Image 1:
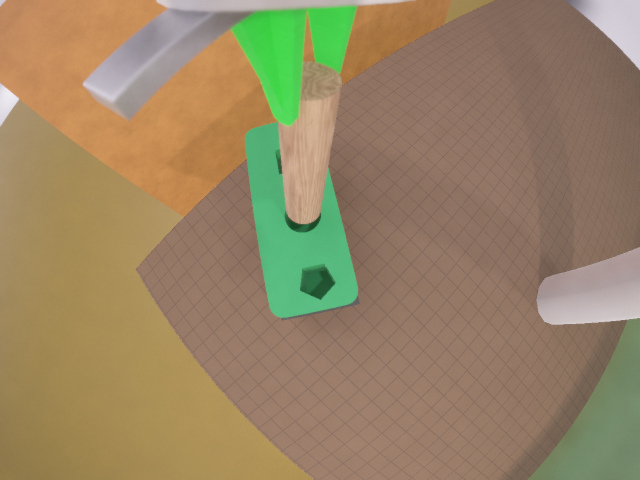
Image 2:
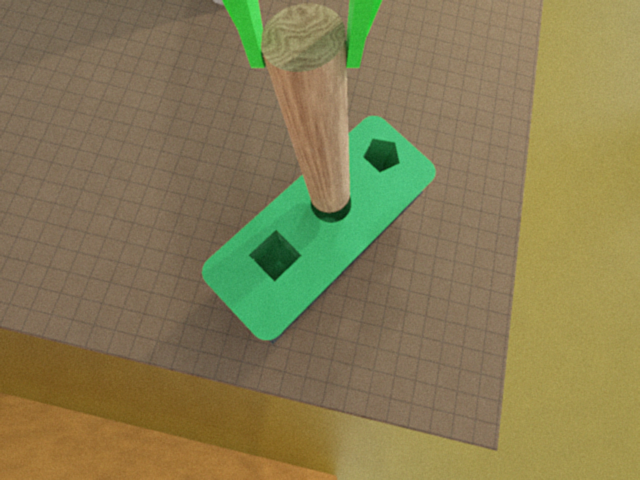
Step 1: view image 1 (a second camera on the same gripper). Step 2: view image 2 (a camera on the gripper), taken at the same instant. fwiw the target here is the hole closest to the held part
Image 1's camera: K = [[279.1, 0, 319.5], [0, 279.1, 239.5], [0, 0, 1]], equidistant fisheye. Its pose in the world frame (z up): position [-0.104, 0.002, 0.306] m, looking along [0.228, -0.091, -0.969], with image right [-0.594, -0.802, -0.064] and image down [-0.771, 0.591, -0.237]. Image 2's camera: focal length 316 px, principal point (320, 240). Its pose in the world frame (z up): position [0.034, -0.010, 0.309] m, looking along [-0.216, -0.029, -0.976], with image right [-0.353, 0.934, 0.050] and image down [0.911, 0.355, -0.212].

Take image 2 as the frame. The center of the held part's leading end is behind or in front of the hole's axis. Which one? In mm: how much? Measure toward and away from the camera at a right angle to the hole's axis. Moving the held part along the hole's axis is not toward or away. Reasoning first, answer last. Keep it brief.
Image 2: lower end at (329, 193), hole at (331, 202)
Image 1: lower end at (303, 207), hole at (302, 214)
Let g be the gap along the axis, d the offset away from image 2's camera, and s the offset to the right in image 2
s ≈ -2.1 mm
In image 2 it looks 5.1 mm out along the axis: 0.34 g + 0.94 d + 0.01 s = 5.1
In image 1 it looks 4.4 mm out along the axis: 0.35 g - 0.86 d - 0.37 s = 4.4
Solving: g = 12.6 mm, d = 0.9 mm
=> Behind, 0.9 mm
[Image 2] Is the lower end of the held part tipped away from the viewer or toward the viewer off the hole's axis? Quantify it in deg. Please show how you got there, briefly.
Lower end at (329, 193)
50 mm back along its center line: (322, 149)
If it were straight, that would be at (338, 155)
The difference has a component of 2.1 px away from the viewer
At about 1.99 px/mm, that's 2.1 / 1.99 = 1.1 mm
Its upper end leans asin(1.1 / 50) = 1° that way, so its lower end points toward the viewer
=> Toward, 1 degree
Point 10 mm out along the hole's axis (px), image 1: (300, 210)
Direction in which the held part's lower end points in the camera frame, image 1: [-0.07, 0.33, 0.94]
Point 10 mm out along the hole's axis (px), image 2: (332, 197)
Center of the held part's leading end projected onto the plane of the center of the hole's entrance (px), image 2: (328, 200)
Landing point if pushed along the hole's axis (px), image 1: (305, 213)
